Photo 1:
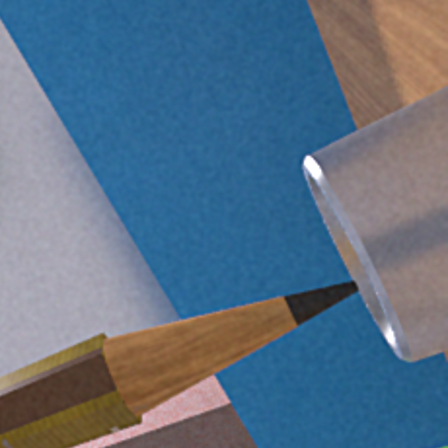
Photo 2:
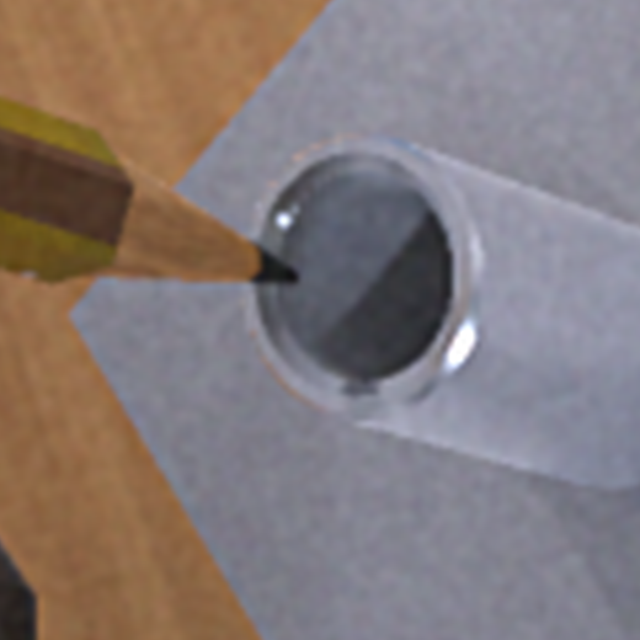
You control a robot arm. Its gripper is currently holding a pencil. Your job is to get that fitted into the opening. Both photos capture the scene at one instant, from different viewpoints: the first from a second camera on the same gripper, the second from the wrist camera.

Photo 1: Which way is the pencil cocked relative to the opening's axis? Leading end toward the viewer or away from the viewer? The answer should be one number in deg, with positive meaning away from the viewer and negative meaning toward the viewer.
0.5
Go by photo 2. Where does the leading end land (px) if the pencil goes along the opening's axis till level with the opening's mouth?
[294, 277]
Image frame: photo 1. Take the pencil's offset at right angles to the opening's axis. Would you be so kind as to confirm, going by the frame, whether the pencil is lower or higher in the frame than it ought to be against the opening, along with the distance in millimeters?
Lower, 2 mm
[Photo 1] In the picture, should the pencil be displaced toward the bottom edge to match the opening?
No
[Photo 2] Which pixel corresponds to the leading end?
[292, 277]
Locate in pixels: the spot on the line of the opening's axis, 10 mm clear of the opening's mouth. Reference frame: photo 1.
[207, 320]
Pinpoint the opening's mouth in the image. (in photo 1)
[350, 260]
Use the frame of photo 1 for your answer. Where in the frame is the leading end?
[356, 285]
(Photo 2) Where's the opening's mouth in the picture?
[350, 271]
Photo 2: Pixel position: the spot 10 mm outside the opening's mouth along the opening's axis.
[233, 233]
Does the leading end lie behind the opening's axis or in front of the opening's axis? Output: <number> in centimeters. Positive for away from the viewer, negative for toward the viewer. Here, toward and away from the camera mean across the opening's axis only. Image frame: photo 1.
0.4
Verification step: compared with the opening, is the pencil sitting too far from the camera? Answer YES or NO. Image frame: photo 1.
YES
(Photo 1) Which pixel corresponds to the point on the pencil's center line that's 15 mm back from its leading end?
[159, 362]
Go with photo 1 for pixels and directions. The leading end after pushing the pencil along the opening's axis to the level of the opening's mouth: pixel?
[359, 284]
